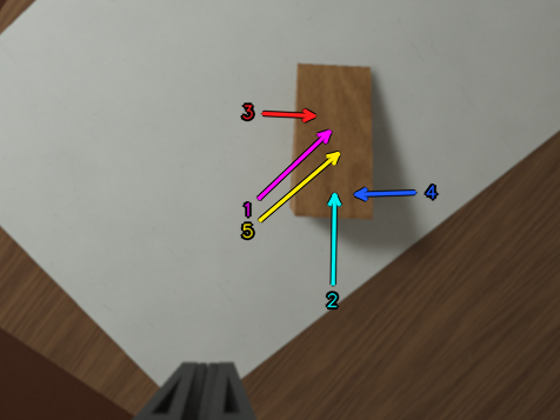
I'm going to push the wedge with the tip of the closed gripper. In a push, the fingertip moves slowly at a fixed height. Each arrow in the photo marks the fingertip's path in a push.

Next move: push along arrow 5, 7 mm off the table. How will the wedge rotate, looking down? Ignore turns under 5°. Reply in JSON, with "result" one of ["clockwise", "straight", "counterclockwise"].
{"result": "counterclockwise"}
